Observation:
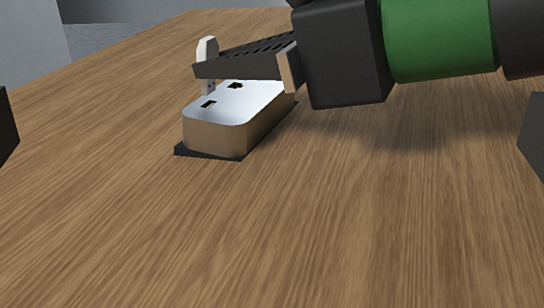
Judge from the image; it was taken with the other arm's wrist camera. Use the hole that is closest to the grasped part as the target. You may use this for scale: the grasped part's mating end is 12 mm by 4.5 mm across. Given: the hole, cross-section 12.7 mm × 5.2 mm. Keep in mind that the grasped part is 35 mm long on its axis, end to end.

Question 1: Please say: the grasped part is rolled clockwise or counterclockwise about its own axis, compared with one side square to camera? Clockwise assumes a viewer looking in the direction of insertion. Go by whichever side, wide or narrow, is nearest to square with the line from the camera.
Clockwise
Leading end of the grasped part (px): (208, 92)
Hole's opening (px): (208, 104)
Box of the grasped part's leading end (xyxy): [200, 88, 216, 96]
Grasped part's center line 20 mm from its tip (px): (208, 62)
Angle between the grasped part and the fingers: 72°
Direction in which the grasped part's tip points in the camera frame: [-0.06, 0.89, 0.46]
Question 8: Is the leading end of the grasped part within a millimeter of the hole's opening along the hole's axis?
No
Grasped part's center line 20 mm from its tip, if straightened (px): (207, 62)
